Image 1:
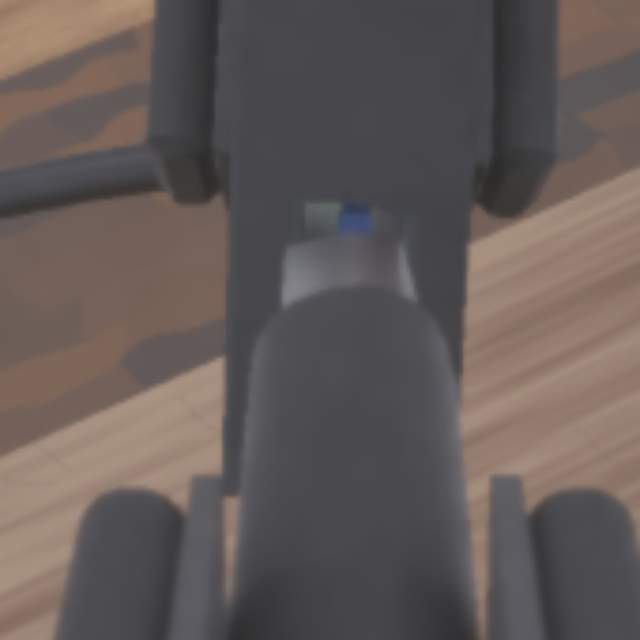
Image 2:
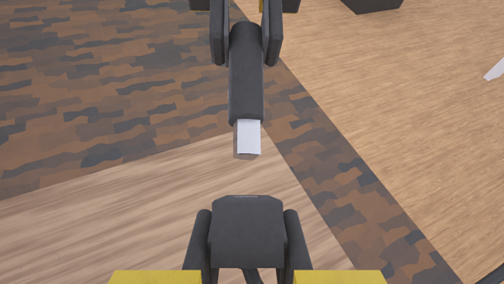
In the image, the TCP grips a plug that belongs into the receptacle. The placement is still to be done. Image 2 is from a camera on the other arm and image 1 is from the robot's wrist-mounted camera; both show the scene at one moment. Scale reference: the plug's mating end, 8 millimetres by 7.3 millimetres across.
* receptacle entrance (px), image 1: (353,259)
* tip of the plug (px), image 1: (355,286)
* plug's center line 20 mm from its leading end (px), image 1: (356,452)
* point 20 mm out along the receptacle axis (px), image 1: (353,361)
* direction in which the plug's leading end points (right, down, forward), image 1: [0.01, -0.36, 0.93]
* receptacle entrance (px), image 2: (246,196)
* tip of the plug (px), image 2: (246,157)
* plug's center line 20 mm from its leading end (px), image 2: (245,100)
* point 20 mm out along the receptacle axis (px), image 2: (246,136)
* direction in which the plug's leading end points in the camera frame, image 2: [0.01, 0.96, -0.28]
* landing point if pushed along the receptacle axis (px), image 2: (246,196)
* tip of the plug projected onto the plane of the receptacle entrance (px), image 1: (355,227)
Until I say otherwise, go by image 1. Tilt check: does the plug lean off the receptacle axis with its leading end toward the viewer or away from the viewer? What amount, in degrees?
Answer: 8° toward
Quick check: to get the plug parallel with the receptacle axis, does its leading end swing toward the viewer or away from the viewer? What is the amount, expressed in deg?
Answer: 8° away
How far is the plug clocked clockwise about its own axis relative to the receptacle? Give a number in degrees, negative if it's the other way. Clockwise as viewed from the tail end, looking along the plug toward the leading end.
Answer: -17
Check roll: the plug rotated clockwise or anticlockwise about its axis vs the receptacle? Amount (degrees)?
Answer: 17° anticlockwise
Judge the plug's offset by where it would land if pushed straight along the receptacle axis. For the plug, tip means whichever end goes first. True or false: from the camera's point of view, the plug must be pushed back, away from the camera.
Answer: True
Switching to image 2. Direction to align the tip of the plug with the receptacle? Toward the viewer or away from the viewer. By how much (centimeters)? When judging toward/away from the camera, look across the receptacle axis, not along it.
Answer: 0.24 cm away
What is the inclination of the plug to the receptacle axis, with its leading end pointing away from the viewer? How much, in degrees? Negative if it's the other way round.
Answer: -8
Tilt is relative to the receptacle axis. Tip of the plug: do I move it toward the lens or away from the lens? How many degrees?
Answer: Away from the lens, 8°
